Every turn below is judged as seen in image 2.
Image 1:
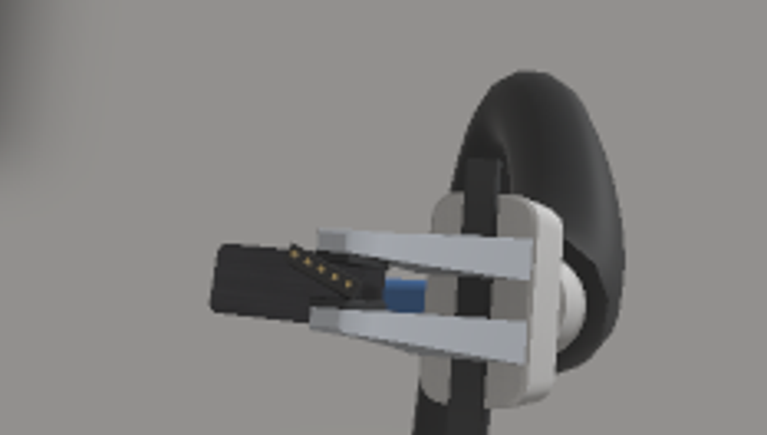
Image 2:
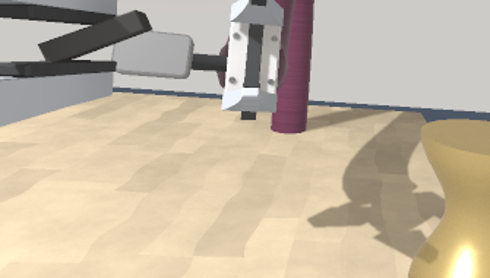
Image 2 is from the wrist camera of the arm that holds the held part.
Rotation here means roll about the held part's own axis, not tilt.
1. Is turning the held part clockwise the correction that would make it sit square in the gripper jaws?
yes
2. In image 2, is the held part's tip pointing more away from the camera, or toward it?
away
